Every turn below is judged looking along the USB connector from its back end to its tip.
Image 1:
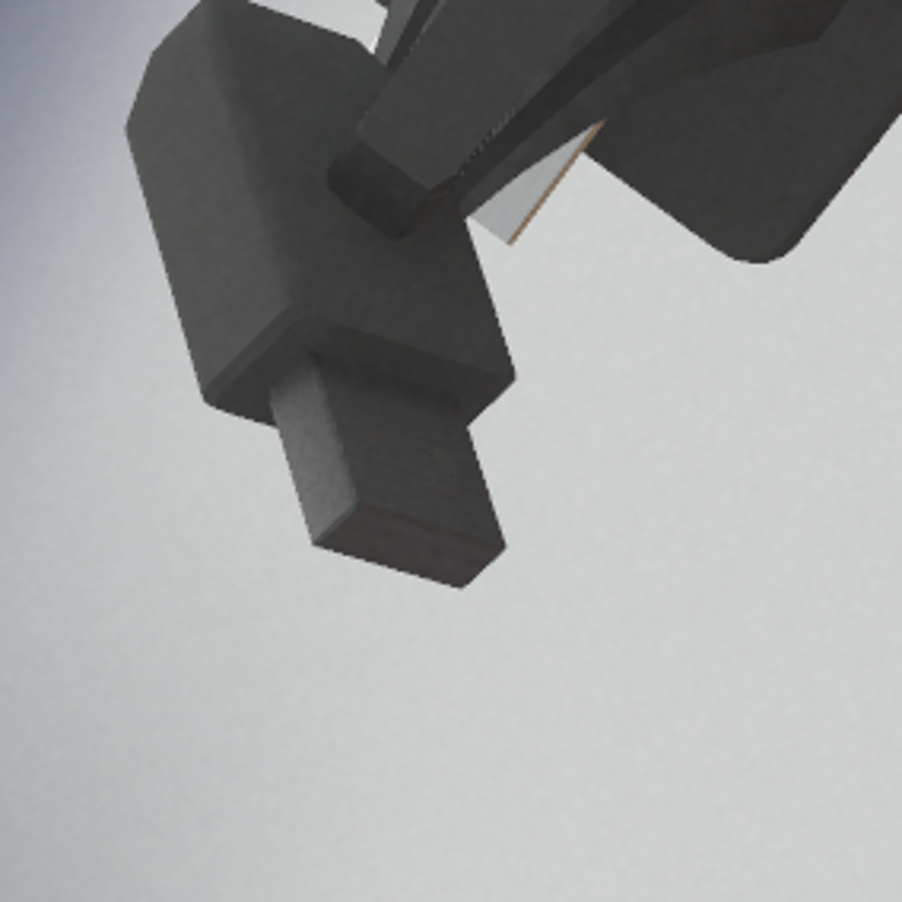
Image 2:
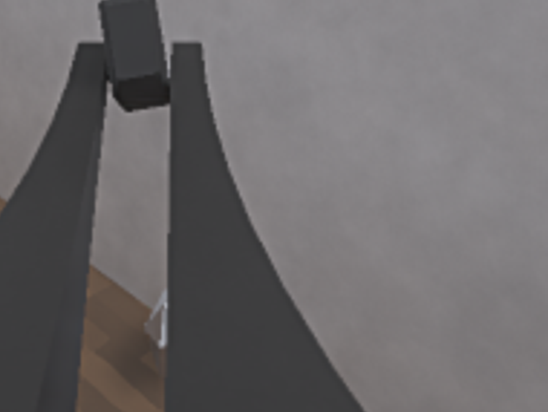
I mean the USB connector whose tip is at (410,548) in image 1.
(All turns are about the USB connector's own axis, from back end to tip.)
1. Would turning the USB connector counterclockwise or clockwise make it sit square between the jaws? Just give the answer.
clockwise
